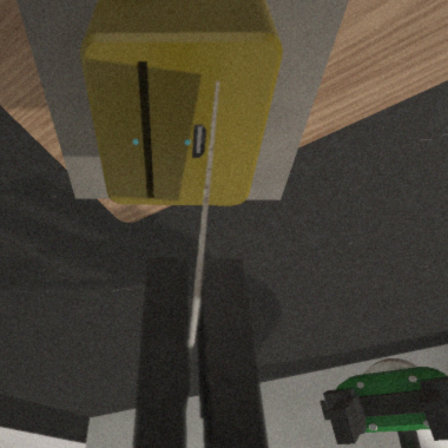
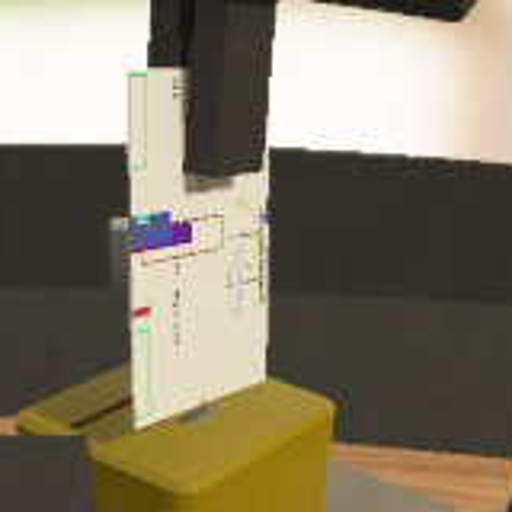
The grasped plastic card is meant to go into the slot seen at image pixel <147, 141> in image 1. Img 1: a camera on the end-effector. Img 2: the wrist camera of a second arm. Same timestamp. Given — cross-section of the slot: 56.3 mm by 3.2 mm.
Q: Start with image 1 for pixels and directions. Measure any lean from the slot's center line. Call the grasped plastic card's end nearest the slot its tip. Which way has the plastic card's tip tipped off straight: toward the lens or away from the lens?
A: Away from the lens, by 5°.
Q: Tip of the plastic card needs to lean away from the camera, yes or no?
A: No
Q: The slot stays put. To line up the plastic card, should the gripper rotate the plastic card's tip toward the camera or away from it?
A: Rotate the tip 5° toward the camera.
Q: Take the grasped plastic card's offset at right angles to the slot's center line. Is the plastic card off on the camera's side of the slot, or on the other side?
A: the other side
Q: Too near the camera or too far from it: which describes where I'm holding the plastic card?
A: Too far from it.
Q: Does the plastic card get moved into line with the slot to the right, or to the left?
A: left
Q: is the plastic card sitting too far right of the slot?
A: yes
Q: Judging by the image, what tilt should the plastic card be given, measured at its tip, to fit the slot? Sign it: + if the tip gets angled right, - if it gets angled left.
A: -6°
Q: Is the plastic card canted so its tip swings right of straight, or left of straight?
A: Right
